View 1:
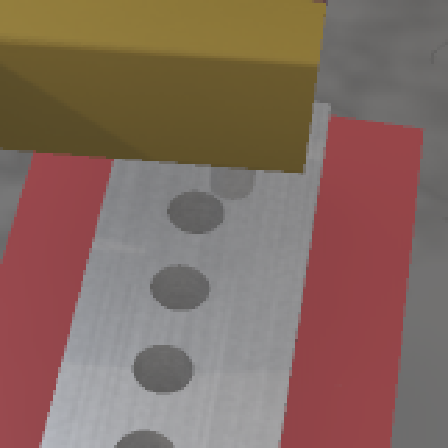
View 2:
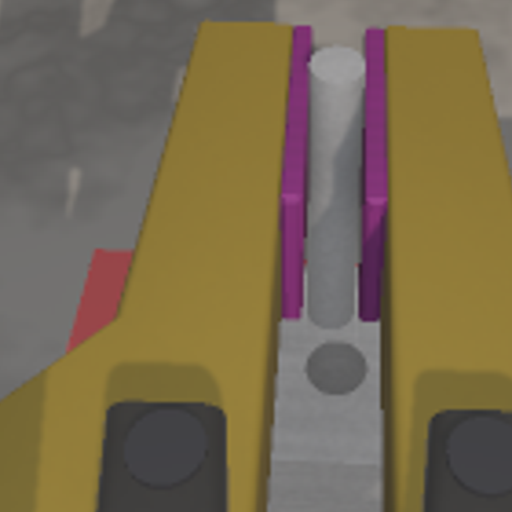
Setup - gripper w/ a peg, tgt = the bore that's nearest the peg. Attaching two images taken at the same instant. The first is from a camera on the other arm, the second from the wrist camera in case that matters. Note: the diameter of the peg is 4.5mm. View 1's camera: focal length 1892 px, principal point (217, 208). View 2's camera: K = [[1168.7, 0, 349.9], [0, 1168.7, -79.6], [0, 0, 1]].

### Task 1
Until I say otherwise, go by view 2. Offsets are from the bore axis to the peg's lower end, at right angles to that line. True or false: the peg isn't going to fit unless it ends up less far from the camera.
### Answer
True
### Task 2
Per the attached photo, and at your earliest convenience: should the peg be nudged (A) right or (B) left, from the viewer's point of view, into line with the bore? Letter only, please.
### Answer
A
